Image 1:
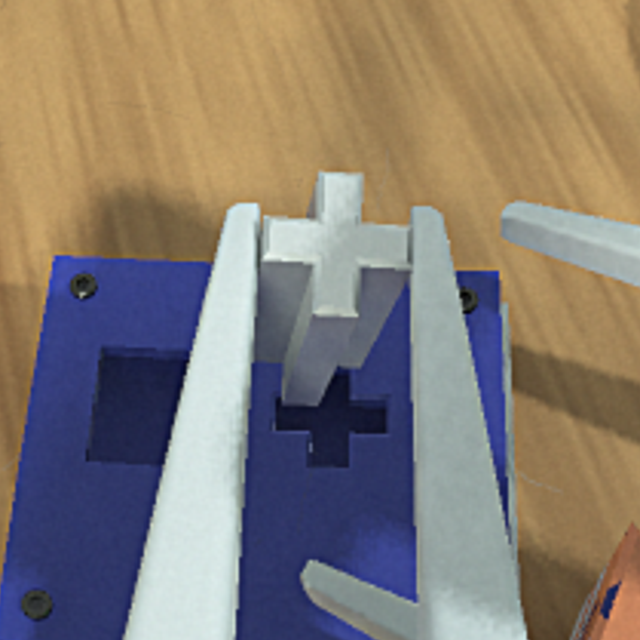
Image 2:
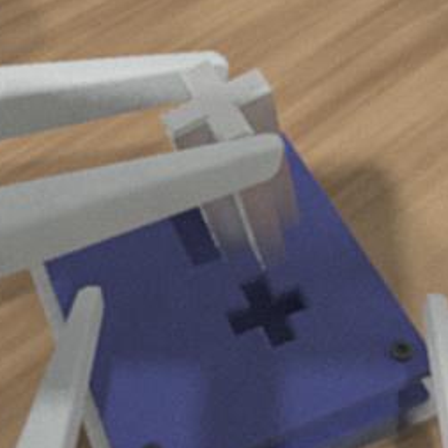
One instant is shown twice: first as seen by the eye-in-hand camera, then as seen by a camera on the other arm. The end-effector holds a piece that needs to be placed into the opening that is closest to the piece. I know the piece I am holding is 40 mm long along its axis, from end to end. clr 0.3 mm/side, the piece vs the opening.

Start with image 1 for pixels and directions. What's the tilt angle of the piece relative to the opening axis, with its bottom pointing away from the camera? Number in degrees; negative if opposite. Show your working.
If it were straight, the piece would be seen about 29° from end-on
It's seen about 16° from end-on
Its rear end leans 29 - 16 = 13° nearer to the camera, so its bottom points further from the camera
Answer: 13
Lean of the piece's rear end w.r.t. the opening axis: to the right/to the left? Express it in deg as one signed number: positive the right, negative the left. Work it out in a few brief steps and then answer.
Bottom at (301, 348)
30 mm back along its center line: (327, 274)
If it were straight, that would be at (298, 216)
The difference has a component of 29.2 px to the right
At about 9.28 px/mm, that's 29.2 / 9.28 = 3.1 mm
Its rear end leans asin(3.1 / 30) = 6° that way, so its bottom points to the left
Answer: 6
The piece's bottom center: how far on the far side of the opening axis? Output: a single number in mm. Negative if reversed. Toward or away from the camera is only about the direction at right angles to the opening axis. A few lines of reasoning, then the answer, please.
Image 1: bottom at (301, 348), opening at (331, 413)
Image 2: bottom at (258, 233), opening at (267, 310)
Let g be the gap along the axis, d the offset away from image 1's camera, and s the offset to the right in image 1
s ≈ -4.0 mm
In image 1 it looks 8.3 mm out along the axis: 0.43 g + 0.9 d + 0.02 s = 8.3
In image 2 it looks -2.0 mm across the axis (right is positive): 0.88 d + 0.48 s = -2.0
Solving: g = 19.7 mm, d = -0.1 mm
Answer: -0.1
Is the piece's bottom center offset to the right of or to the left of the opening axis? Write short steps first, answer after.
Bottom at (301, 348), opening at (331, 413)
Gap along the axis ≈ 19.5 mm
Pushed straight in, it lands at (303, 414)
Its miss has a component of 28.3 px to the left
Scale that way ≈ 7.12 px/mm
Offset = 28.3 / 7.12 = 4.0 mm
Answer: left
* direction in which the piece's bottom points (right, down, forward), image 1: [-0.12, 0.44, 0.89]
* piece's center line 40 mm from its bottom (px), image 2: (215, 102)
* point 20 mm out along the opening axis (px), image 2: (269, 247)
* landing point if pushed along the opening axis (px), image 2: (257, 295)
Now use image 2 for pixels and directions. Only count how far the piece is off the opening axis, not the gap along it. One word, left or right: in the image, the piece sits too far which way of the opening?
left
